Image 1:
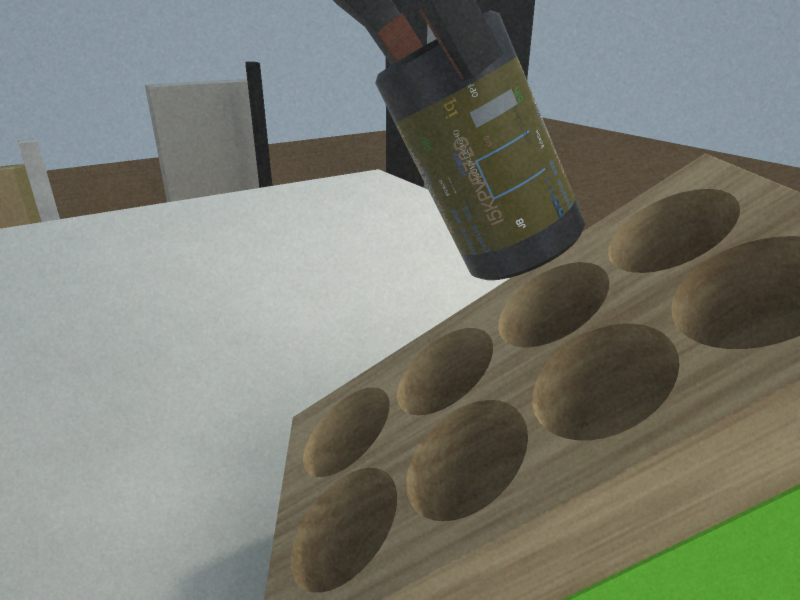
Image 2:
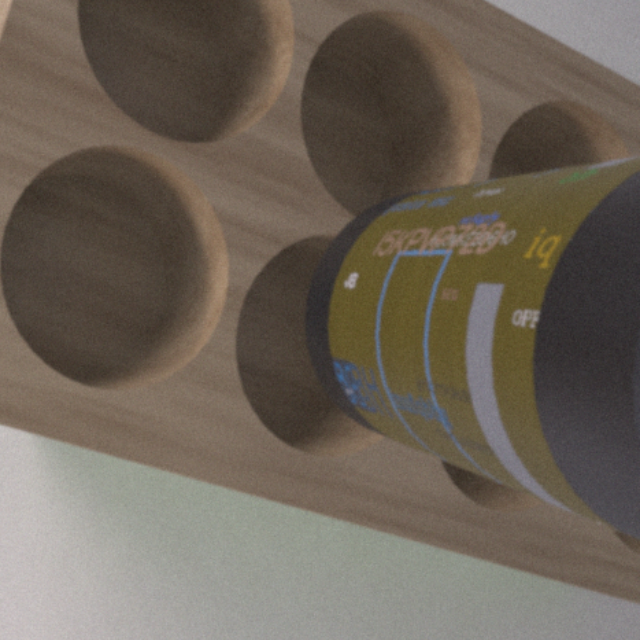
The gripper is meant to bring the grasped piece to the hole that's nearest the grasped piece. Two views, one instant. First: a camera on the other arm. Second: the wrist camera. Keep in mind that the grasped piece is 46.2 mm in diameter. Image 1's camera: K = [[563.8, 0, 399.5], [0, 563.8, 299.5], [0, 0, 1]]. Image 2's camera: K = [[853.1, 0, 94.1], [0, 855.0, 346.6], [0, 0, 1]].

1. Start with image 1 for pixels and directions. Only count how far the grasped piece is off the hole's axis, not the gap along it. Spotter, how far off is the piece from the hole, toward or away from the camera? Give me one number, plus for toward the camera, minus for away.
+5 mm
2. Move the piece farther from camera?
Yes
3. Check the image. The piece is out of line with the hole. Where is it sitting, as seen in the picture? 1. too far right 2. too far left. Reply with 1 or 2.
1
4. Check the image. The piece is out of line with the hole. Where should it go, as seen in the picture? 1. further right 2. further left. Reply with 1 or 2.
2
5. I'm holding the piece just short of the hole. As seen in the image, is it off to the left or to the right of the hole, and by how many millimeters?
To the right, 3 mm
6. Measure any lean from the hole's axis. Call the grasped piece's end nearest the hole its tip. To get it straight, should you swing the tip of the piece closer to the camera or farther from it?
farther
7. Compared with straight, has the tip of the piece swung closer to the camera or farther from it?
closer
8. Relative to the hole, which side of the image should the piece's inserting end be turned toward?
Right
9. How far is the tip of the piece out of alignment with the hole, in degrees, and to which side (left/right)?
8 degrees, left
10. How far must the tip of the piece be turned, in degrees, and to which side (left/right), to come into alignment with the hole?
8 degrees, right
